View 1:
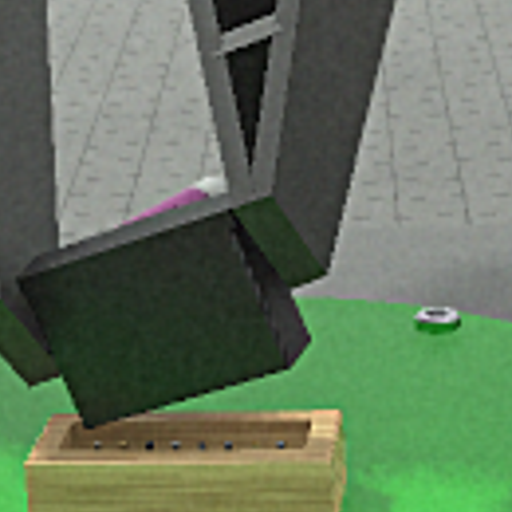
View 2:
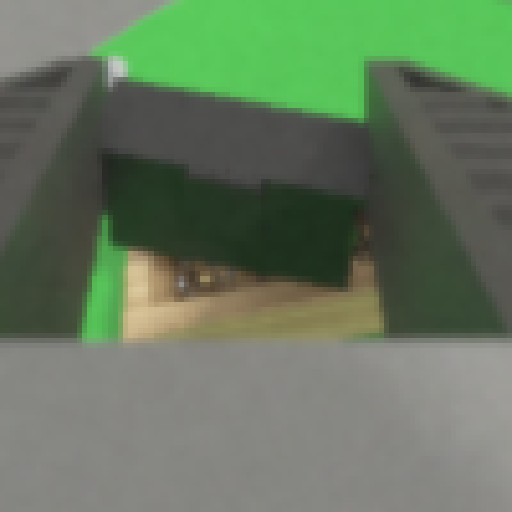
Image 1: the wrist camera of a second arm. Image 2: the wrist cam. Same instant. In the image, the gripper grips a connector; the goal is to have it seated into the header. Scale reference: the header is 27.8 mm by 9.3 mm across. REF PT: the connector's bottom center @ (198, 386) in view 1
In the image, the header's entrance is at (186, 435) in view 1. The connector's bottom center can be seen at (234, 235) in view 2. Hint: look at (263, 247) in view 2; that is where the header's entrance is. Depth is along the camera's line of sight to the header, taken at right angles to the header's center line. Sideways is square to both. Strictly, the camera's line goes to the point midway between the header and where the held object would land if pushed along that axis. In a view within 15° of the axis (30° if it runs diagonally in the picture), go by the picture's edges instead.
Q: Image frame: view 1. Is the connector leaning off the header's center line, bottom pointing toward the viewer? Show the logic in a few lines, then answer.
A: If it were straight, the connector would be seen about 70° from end-on
It's seen about 75° from end-on
Its rear end leans 75 - 70 = 5° away from the viewer, so its bottom points toward the viewer
Final answer: Yes
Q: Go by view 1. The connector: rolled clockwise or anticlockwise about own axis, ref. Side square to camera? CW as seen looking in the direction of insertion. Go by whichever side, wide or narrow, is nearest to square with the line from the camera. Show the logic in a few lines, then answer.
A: Across its bottom, its midline runs from (96, 416) to (303, 354)
Square to the camera, that would run from (87, 436) to (307, 336)
So it's rolled about 27° clockwise
Final answer: Clockwise
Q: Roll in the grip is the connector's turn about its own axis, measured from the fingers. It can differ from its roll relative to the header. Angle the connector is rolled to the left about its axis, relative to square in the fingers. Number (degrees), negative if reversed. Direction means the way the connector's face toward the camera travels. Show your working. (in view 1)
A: Across its bottom, its midline runs from (96, 416) to (303, 354)
Square in the fingers, that would run from (90, 426) to (308, 345)
So it's rolled about 12° to the left
Final answer: 12
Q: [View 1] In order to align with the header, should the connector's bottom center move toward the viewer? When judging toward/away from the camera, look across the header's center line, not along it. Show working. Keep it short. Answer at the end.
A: View 1: bottom at (198, 386), header at (186, 435)
View 2: bottom at (234, 235), header at (263, 247)
Let g be the gap along the axis, d the offset away from view 1's camera, and s the offset to the right in view 1
s ≈ 1.7 mm
In view 1 it looks 5.3 mm out along the axis: 0.94 g + 0.35 d = 5.3
In view 2 it looks 2.8 mm out along the axis: 0.59 g - 0.77 d + 0.25 s = 2.8
Solving: g = 5.3 mm, d = 1.0 mm
Final answer: Yes
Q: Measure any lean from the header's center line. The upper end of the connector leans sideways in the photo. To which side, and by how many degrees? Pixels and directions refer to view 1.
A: Left, 20°
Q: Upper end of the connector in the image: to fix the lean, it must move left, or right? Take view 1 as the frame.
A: right
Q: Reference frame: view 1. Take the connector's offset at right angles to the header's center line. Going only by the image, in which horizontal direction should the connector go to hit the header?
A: Leftward
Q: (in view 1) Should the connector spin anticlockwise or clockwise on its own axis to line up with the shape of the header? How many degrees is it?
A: Anticlockwise, 12 deg
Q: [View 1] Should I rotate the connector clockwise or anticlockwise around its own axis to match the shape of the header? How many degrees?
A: Anticlockwise, 12 deg
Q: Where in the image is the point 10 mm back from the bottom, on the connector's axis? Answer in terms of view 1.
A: (162, 305)
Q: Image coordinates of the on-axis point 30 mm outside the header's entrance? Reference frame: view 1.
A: (168, 176)
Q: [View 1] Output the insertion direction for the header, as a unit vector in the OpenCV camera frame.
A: [0.06, 0.98, 0.17]
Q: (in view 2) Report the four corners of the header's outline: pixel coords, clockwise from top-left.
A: (151, 233), (377, 187), (383, 261), (147, 308)
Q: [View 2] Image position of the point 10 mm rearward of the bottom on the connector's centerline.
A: (235, 184)
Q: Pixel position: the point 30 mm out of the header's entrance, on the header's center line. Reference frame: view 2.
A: (166, 94)
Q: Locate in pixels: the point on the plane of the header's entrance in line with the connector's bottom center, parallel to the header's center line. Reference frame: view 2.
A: (250, 260)
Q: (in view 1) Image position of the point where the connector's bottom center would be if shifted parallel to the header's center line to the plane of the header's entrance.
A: (201, 430)
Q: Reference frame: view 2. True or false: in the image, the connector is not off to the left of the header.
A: False
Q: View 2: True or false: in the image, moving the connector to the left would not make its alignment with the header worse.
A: False
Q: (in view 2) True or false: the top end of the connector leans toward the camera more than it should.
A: True
